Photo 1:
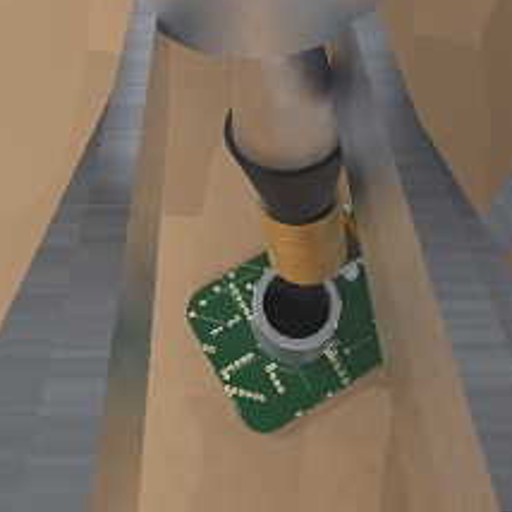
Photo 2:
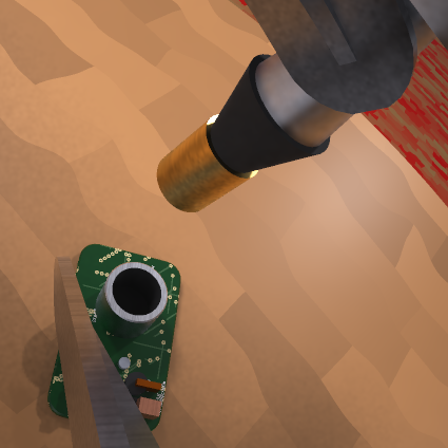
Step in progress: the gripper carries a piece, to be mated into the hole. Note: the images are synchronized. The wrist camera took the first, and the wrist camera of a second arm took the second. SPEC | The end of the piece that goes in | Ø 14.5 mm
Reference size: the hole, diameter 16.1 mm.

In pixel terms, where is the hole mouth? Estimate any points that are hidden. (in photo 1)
(296, 303)
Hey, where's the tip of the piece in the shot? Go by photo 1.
(307, 252)
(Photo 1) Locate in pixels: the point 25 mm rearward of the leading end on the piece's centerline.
(294, 167)
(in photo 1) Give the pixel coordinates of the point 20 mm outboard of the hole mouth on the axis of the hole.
(301, 278)
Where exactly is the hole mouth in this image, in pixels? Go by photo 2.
(137, 291)
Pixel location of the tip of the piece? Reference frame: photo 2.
(181, 184)
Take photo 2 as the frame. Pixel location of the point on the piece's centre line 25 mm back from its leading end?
(254, 130)
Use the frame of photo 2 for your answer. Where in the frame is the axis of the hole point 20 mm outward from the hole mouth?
(155, 264)
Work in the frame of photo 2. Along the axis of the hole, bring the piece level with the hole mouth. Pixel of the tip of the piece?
(126, 279)
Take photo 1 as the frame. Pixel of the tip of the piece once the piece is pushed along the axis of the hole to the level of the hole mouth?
(294, 325)
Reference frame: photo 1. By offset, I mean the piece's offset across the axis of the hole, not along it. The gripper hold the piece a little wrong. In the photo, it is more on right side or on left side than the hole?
Left side
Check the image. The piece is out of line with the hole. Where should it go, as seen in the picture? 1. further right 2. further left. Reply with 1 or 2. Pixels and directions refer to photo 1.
1
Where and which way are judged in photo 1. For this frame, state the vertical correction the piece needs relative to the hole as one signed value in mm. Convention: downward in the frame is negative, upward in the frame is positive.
+5 mm
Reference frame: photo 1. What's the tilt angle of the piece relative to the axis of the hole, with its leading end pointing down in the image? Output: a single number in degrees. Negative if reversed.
16
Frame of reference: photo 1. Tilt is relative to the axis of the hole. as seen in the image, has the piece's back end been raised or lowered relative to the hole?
it's been raised.
